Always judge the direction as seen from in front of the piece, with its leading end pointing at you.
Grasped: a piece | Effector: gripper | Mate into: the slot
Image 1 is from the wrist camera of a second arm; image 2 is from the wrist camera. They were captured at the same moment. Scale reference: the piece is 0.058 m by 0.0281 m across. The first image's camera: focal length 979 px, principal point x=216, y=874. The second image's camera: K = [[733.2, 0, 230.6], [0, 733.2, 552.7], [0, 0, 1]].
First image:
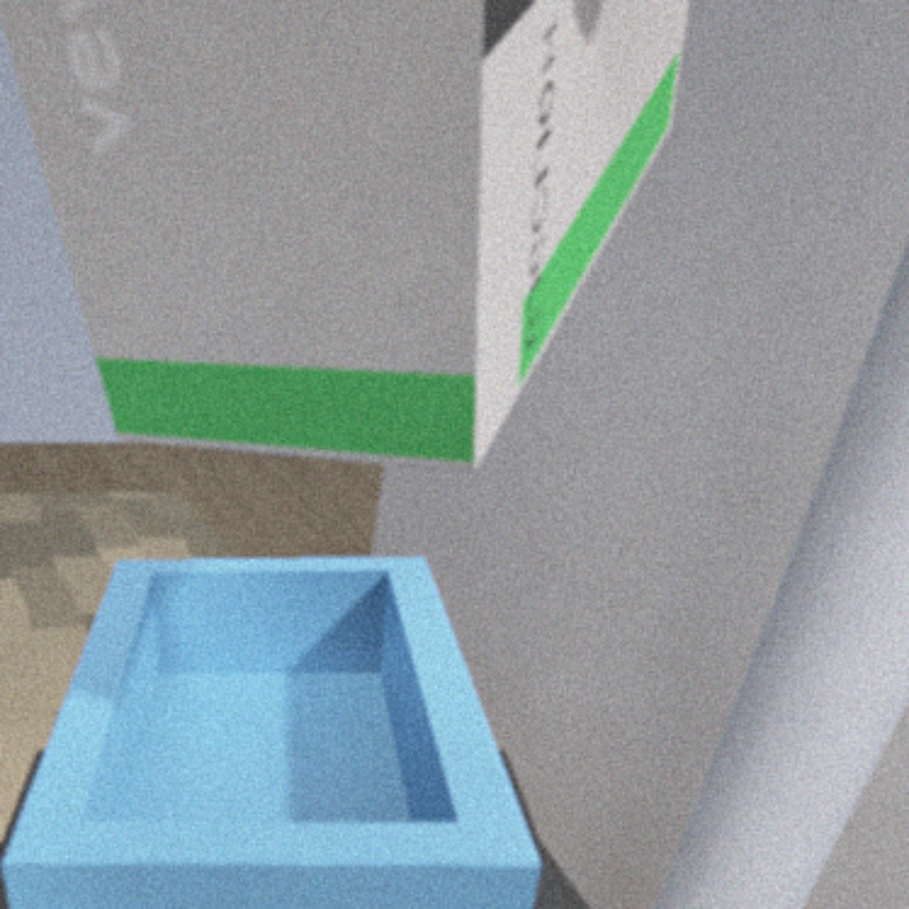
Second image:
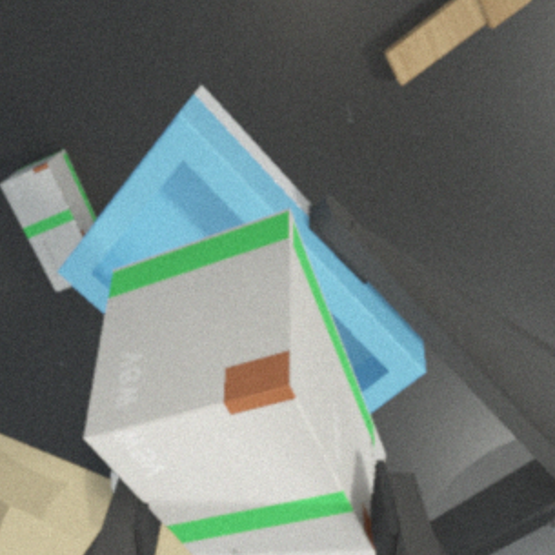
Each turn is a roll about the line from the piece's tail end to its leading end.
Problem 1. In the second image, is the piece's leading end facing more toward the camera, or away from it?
Away
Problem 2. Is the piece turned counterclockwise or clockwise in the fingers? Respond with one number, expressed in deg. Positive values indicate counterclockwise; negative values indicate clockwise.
-21
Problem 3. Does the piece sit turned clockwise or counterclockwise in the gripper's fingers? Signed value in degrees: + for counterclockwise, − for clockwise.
-21
